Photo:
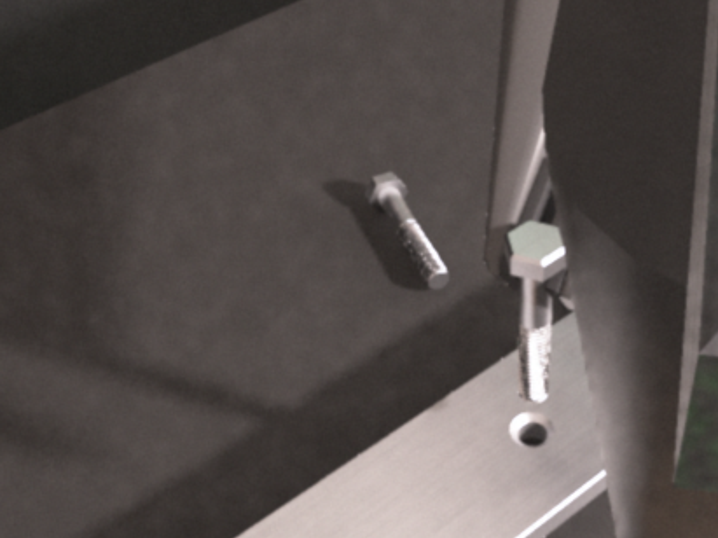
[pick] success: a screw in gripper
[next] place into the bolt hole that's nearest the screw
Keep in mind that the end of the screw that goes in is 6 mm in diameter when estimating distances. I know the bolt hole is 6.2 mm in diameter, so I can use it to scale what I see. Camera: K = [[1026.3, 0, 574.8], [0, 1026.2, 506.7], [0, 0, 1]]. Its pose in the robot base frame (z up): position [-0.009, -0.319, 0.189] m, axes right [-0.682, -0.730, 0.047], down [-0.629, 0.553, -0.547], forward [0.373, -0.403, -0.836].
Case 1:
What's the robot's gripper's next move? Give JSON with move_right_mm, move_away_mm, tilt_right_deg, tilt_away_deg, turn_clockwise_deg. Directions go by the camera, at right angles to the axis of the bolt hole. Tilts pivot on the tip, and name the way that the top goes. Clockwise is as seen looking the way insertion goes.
{"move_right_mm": 0.0, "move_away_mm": 0.0, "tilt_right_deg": 0, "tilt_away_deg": 0, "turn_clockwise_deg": 0}
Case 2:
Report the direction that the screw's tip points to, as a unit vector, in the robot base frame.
[0.00, 0.00, -1.00]
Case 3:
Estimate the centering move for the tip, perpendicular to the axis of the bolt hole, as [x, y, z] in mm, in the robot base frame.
[0.0, 0.0, 0.0]
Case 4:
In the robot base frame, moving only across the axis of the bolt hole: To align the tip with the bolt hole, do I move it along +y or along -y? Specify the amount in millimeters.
0.0 mm
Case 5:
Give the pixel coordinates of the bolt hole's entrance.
(532, 430)
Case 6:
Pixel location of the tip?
(533, 391)
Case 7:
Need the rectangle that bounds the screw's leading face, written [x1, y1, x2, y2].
[518, 380, 548, 403]
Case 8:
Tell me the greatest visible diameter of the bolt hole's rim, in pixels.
31
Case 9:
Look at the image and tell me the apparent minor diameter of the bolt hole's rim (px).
24
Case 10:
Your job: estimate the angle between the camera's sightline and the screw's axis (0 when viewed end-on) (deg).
40
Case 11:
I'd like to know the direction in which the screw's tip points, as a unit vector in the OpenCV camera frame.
[-0.04, 0.55, 0.84]
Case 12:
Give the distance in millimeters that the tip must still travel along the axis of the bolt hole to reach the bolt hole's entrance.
12.1 mm
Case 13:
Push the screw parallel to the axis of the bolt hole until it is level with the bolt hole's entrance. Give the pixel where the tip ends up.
(532, 430)
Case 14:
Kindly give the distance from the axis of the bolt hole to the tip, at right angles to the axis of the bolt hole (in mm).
0.0
